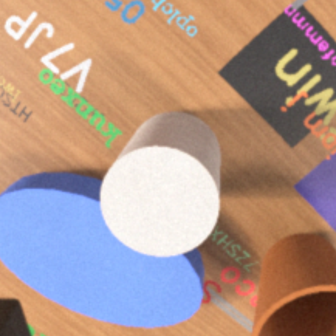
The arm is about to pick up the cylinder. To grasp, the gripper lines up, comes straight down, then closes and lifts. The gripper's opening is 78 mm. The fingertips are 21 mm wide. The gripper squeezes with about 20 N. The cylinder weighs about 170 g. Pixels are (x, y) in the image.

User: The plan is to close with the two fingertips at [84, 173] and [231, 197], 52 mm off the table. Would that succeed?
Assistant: Yes
